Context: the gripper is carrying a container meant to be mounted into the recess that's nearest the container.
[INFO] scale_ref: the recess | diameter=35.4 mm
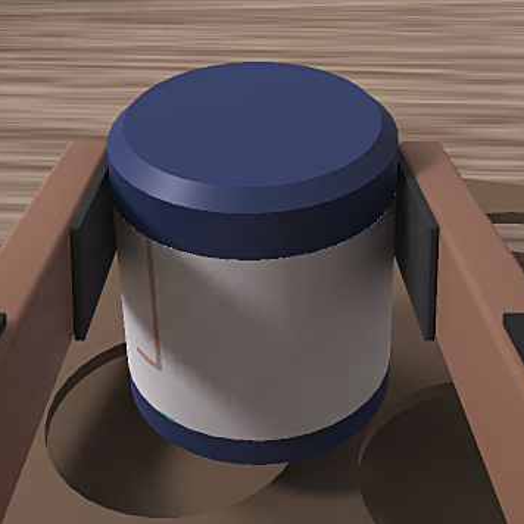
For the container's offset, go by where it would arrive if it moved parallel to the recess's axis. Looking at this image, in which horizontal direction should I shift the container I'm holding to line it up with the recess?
To the left.
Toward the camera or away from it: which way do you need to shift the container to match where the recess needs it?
Away
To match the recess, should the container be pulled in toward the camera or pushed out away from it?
Pushed out
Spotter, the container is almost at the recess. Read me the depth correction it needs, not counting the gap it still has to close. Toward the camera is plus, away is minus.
-1.1 mm
